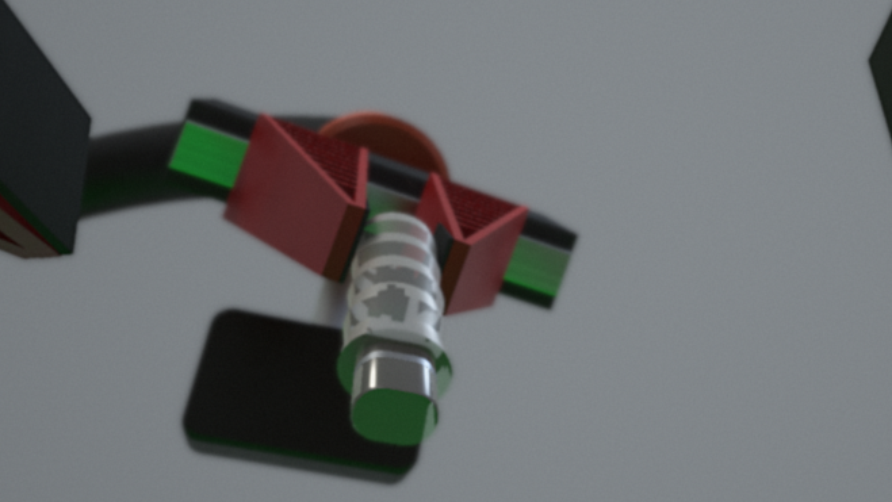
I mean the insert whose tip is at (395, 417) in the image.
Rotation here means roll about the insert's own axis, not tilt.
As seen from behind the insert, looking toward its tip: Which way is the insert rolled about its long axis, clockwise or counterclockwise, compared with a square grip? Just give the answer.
clockwise
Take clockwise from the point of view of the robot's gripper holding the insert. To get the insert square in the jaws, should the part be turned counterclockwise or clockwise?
counterclockwise
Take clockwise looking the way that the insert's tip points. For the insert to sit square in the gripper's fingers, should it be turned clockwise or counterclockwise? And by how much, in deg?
counterclockwise, 7°
